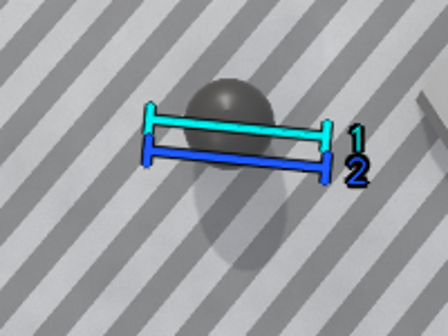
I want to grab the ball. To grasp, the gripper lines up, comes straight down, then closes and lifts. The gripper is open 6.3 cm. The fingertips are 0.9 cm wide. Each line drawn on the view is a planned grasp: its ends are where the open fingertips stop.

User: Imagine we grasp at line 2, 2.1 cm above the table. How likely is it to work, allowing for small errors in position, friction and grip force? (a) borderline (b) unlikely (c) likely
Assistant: b
